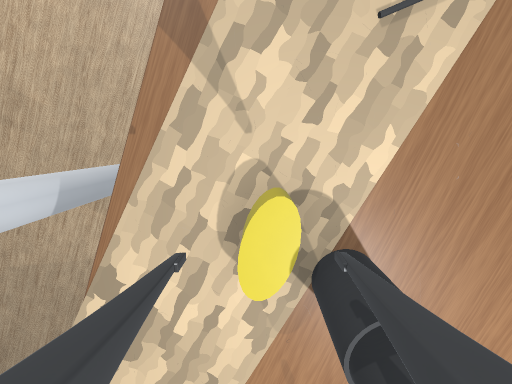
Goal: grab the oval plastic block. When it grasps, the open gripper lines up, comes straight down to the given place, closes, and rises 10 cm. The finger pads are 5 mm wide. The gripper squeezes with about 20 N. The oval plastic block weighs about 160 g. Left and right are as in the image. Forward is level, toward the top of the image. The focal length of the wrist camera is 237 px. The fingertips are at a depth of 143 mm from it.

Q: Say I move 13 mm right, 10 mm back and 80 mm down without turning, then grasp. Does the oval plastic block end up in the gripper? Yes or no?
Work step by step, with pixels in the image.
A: Open fingertips: [225, 226] and [320, 225]
Their height above the table: 27 mm
Way in: clear.
The fingers overlap it by 16 mm from their tips.
Width at the pads: 49 mm
Once gripped, the pads press on it about 10° from head-on.
Weight: about 160 g
Center of mass: [267, 241], 18 mm horizontally from the middle of where it's gripped
The pads can hold that.
Answer: Yes

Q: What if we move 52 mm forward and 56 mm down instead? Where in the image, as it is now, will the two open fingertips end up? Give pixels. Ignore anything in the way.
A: [203, 163] and [316, 161]

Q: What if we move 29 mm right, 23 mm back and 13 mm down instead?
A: [237, 277] and [370, 277]

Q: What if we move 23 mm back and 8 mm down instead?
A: [192, 282] and [328, 282]

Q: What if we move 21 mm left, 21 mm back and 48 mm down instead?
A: [179, 253] and [288, 252]
